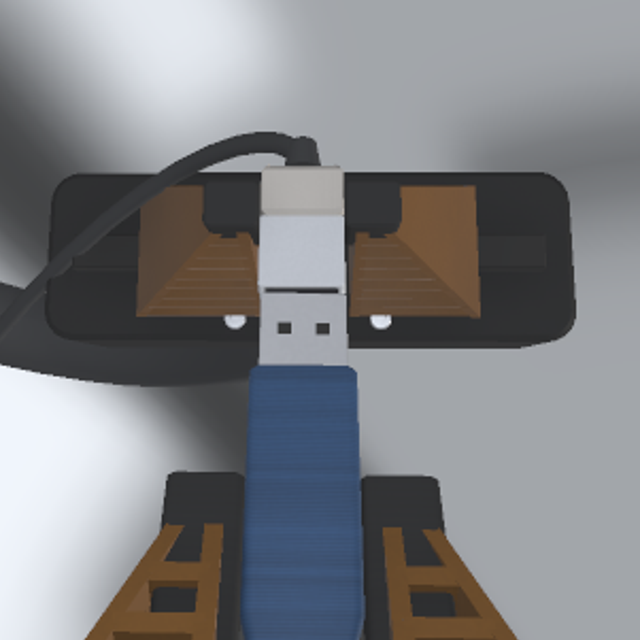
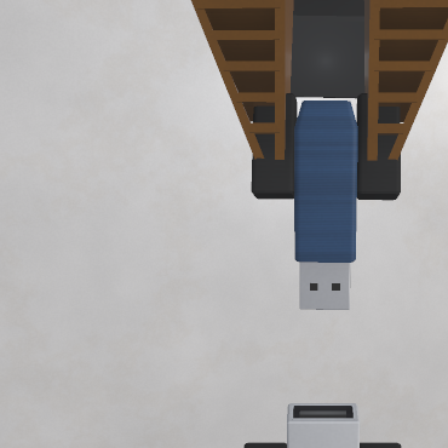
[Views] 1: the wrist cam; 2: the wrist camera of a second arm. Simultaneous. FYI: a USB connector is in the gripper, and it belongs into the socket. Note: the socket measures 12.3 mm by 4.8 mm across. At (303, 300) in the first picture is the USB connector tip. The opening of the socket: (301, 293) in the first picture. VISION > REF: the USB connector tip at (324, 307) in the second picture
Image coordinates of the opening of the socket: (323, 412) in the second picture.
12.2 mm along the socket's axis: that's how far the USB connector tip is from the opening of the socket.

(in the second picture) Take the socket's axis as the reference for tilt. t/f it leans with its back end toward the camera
false

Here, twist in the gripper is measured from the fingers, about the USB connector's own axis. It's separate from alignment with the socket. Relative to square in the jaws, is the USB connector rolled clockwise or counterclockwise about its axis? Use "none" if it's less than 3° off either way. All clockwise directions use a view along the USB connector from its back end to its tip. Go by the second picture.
none

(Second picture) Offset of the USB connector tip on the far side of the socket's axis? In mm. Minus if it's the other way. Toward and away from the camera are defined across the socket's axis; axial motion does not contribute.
26.2

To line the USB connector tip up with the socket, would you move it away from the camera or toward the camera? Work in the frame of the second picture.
toward
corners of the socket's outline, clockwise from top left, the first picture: (264, 287), (338, 287), (337, 299), (266, 299)
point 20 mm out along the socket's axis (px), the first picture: (300, 409)
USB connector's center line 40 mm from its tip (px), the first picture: (301, 599)
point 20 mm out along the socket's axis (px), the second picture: (323, 322)
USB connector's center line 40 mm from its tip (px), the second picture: (326, 139)
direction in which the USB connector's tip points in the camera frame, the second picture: [0.00, 0.98, 0.18]
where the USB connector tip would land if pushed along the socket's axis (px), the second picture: (324, 352)
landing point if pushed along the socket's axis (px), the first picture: (303, 223)

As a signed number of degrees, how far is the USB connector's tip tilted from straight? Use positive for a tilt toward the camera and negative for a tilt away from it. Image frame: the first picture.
-7°
